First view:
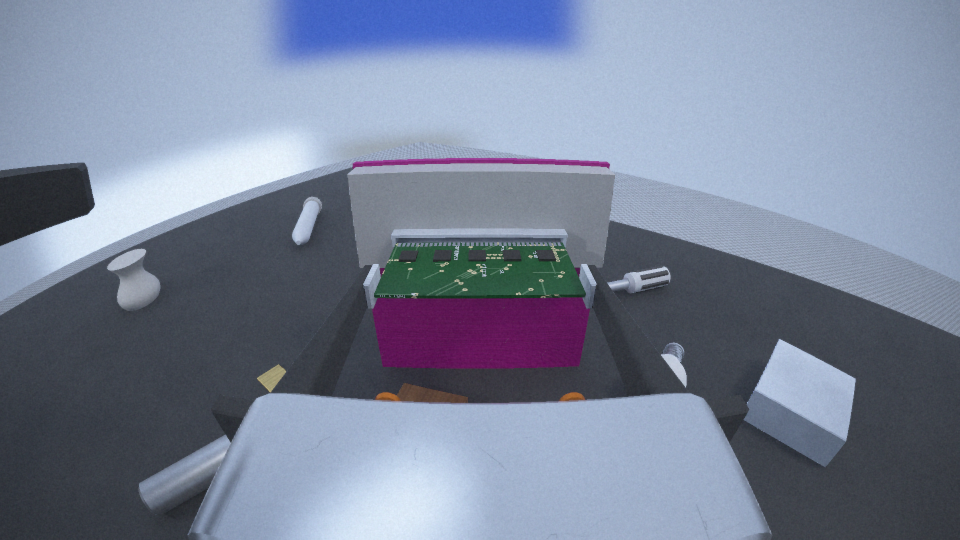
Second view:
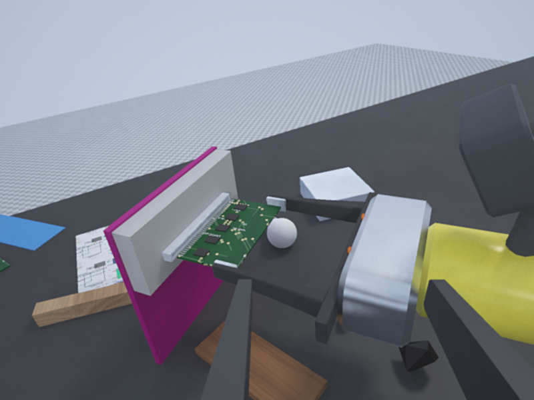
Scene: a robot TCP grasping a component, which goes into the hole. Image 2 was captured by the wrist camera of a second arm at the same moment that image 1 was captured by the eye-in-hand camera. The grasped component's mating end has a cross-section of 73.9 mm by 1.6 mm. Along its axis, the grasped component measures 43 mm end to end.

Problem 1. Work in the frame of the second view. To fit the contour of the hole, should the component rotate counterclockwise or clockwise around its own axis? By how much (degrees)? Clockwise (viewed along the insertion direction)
0°
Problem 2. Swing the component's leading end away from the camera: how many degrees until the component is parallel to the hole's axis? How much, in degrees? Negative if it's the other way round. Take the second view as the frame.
0
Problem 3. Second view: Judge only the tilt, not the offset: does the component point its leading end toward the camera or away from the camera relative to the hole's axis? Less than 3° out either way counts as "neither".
neither
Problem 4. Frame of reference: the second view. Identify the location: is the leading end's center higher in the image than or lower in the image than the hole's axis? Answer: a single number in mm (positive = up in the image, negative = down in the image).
-0.2
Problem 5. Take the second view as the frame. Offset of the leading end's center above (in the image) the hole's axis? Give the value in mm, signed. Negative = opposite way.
-0.2
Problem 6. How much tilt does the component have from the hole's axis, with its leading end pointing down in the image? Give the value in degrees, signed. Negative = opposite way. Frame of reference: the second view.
0
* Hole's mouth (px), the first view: [479, 240]
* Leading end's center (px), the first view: [479, 243]
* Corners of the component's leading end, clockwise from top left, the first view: [399, 242], [559, 242], [558, 245], [399, 246]
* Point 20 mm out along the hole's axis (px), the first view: [479, 261]
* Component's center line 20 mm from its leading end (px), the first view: [479, 264]
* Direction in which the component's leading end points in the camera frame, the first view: [-0.01, -0.47, 0.88]
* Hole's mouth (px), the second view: [203, 224]
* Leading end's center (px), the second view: [206, 225]
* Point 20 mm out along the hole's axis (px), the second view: [227, 229]
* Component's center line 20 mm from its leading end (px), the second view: [230, 230]
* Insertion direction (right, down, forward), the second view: [-0.91, -0.15, 0.40]
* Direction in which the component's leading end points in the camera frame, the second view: [-0.91, -0.14, 0.39]
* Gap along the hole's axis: 2.7 mm
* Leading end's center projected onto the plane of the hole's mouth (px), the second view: [203, 224]
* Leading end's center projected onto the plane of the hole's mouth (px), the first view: [479, 241]
